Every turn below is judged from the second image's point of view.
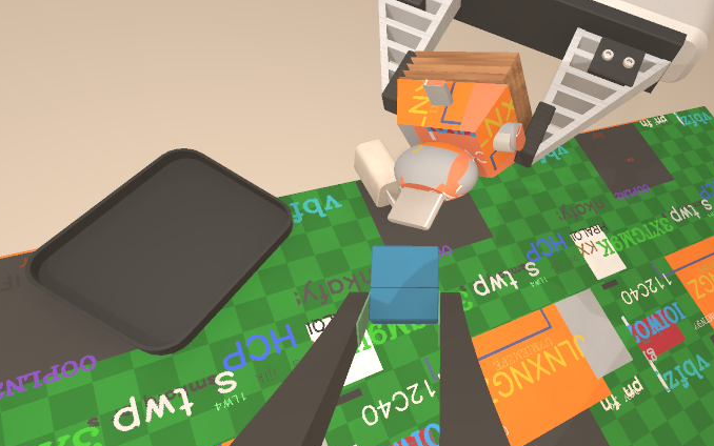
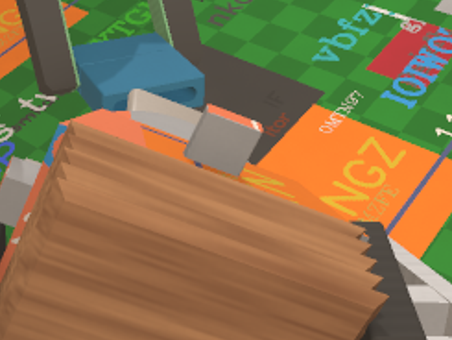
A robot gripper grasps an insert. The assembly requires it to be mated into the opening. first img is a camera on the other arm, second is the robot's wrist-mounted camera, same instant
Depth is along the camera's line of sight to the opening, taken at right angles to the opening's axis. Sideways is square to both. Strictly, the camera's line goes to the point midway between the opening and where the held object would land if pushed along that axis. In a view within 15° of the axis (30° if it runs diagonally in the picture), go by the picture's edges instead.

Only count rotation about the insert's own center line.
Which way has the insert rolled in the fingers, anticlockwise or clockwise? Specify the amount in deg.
23° clockwise

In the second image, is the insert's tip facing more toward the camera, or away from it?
away

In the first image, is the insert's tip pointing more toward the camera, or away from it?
toward

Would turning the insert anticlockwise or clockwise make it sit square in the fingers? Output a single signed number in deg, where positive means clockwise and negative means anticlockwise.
-23
